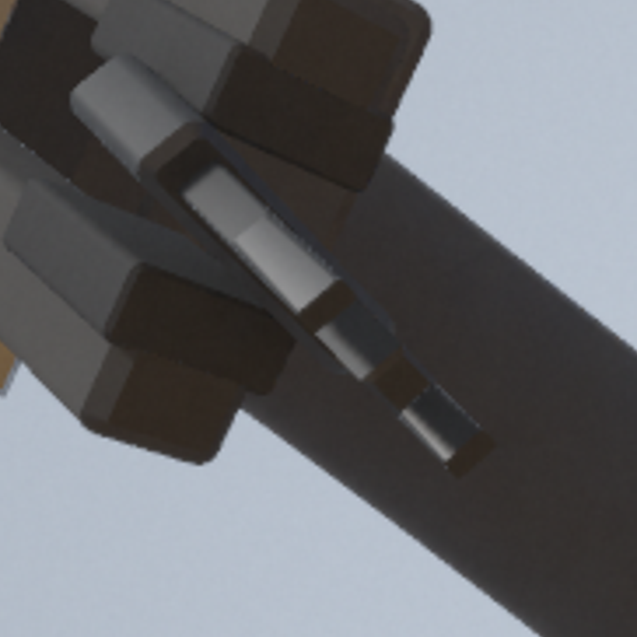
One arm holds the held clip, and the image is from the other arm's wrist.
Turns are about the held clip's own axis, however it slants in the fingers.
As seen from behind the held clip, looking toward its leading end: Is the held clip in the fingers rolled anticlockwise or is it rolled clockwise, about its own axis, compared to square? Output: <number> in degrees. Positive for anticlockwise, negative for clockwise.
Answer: 23
